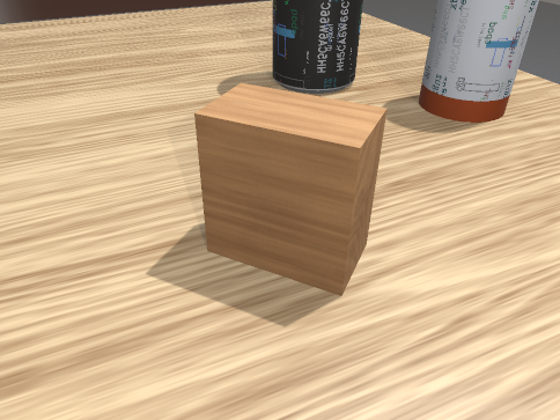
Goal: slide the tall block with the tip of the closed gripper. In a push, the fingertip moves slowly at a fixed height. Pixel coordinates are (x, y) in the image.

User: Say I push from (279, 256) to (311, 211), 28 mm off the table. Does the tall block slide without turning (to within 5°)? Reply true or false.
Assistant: false
